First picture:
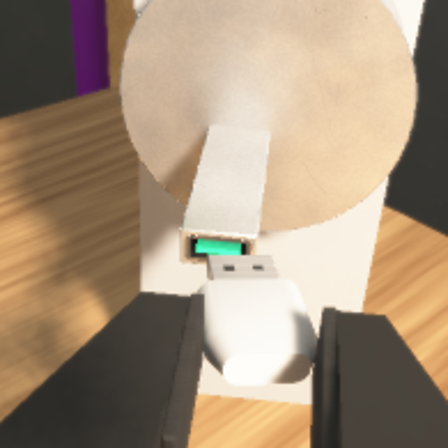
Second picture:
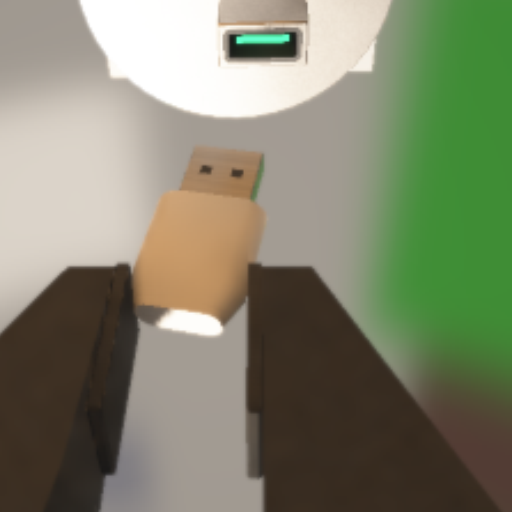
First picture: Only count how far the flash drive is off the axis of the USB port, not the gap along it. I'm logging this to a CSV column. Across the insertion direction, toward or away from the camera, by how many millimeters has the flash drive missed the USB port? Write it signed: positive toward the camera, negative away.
11
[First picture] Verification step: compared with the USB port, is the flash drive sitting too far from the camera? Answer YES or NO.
NO
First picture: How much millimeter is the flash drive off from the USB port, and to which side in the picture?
5 mm to the right
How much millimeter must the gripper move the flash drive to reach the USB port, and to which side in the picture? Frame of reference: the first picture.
5 mm to the left
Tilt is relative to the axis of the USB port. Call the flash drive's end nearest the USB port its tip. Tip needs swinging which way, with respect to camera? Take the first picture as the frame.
Toward the camera.
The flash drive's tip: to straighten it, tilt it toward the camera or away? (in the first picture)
Toward, by 9°.
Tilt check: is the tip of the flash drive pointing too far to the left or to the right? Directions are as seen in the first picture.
left
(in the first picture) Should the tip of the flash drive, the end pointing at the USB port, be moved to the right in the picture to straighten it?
Yes
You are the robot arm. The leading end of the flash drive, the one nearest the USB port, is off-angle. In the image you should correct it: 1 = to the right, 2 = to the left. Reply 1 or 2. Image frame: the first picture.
1
